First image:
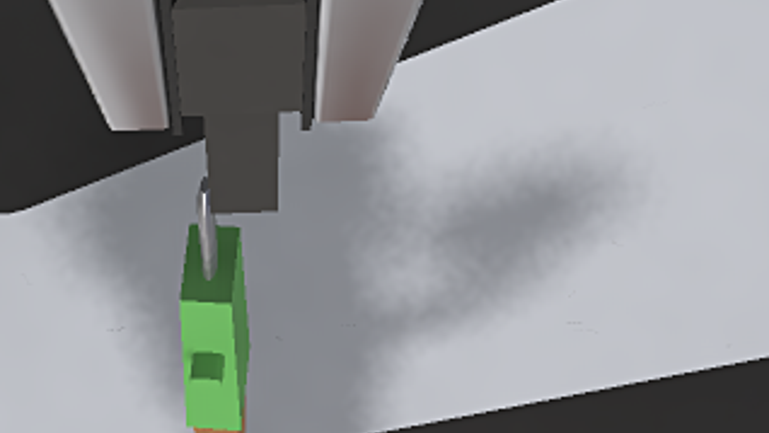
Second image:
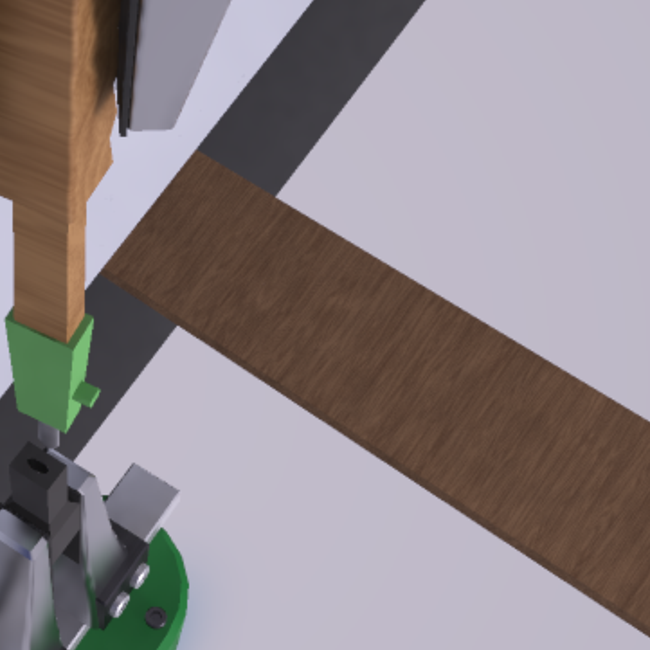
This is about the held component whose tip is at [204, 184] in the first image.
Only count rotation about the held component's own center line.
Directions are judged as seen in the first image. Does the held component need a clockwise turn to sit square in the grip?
yes

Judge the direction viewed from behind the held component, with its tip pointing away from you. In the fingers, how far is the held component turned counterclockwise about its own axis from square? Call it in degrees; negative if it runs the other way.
-30

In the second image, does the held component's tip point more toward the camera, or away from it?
away

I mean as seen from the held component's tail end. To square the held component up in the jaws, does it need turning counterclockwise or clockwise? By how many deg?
30 deg counterclockwise

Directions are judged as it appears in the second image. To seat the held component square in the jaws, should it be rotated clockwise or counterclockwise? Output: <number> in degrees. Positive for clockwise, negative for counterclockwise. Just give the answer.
-30
